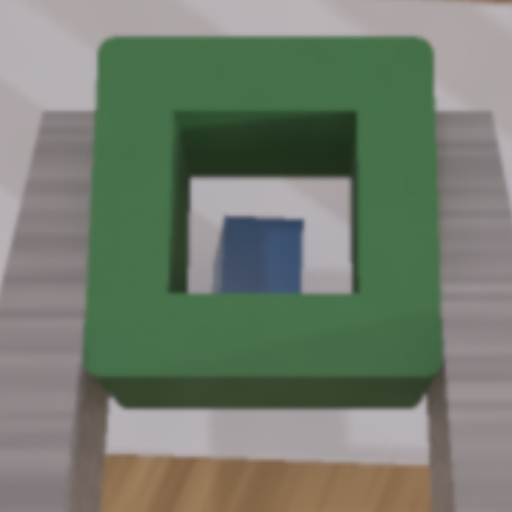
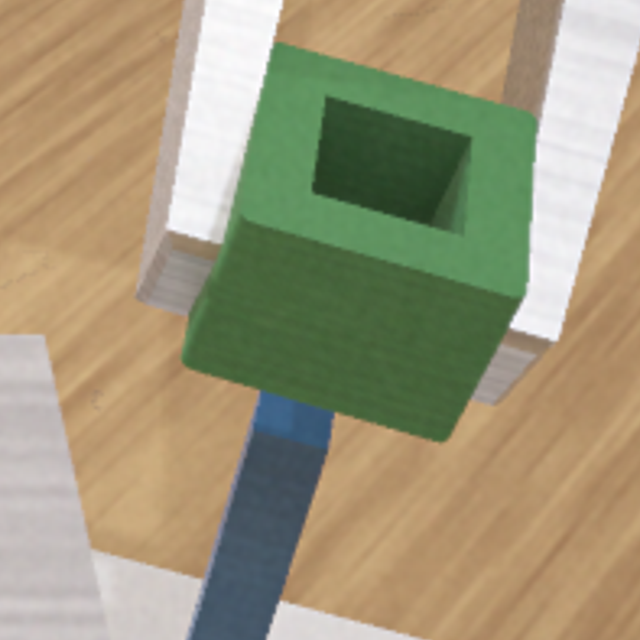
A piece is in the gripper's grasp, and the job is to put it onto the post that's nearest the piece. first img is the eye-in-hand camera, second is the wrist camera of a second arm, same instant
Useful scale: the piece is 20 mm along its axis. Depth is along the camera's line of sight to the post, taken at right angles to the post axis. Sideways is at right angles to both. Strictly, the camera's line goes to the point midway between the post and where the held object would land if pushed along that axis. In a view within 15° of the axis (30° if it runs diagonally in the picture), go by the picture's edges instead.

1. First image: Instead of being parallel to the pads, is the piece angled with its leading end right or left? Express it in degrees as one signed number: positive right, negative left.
0
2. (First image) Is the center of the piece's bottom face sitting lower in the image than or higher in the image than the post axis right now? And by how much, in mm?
lower, 1.4 mm
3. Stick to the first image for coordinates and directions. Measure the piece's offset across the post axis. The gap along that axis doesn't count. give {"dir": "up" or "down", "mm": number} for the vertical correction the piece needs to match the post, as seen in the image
{"dir": "up", "mm": 1.4}
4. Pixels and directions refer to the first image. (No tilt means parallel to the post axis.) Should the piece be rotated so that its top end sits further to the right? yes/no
yes
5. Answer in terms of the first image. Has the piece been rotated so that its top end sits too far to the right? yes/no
no
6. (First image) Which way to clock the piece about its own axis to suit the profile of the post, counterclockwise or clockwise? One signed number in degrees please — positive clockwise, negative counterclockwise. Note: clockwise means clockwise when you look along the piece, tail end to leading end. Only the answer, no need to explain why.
2
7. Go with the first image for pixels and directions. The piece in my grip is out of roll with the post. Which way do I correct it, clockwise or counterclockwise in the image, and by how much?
Clockwise, by 2°.
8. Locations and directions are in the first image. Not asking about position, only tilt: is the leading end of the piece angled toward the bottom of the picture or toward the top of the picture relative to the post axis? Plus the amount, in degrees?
down, 6°
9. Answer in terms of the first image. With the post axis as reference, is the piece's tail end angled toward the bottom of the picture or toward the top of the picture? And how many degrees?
up, 6°
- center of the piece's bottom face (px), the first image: [269, 257]
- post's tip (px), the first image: [262, 257]
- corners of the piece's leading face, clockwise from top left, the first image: [125, 114], [416, 114], [423, 410], [114, 410]
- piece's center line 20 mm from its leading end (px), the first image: [264, 200]
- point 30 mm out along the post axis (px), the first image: [284, 213]
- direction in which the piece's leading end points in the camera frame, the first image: [0.00, 0.34, 0.94]
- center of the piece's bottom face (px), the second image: [325, 313]
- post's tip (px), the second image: [295, 415]
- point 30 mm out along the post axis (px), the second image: [370, 174]
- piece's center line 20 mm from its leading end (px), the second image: [393, 164]
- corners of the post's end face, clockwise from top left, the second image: [262, 381], [336, 401], [329, 449], [252, 430]
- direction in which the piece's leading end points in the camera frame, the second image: [-0.13, 0.70, 0.71]
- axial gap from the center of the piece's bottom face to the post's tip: 12.2 mm
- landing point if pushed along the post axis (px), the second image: [296, 406]
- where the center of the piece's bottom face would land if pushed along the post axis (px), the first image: [262, 271]
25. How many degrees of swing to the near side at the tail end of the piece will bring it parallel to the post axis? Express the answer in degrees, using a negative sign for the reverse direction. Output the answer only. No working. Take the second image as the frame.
-5
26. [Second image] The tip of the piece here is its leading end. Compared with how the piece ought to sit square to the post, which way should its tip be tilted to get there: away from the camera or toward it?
Toward it
